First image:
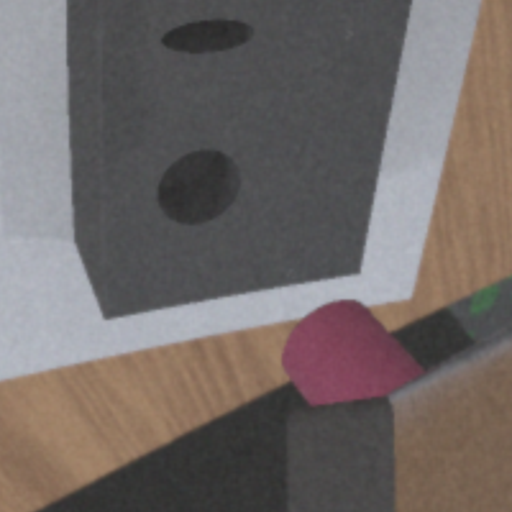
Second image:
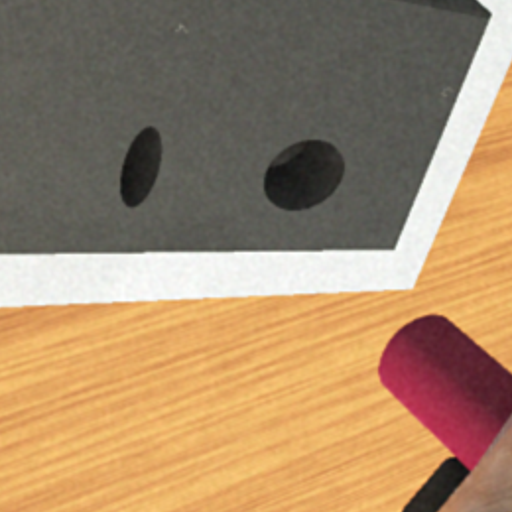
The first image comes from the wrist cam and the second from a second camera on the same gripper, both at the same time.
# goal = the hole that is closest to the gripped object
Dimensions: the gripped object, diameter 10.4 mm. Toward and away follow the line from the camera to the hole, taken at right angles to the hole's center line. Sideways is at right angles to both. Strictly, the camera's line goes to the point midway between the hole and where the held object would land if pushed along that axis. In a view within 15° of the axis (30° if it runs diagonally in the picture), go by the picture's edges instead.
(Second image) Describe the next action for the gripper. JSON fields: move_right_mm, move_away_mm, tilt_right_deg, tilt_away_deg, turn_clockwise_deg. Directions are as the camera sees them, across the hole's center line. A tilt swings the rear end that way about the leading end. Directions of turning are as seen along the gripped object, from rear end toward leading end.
{"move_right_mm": 1.8, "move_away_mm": 3.5, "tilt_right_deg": -9, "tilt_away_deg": 4, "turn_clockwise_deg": 0}
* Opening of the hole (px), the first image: (199, 188)
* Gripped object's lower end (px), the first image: (322, 336)
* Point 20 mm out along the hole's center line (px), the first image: (252, 274)
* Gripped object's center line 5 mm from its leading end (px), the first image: (350, 368)
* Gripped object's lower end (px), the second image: (415, 351)
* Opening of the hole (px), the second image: (304, 175)
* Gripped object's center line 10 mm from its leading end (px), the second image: (468, 400)
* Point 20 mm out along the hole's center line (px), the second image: (373, 268)
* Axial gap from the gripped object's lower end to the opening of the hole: 36.4 mm
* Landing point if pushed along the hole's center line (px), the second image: (281, 167)
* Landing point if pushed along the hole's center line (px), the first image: (209, 162)
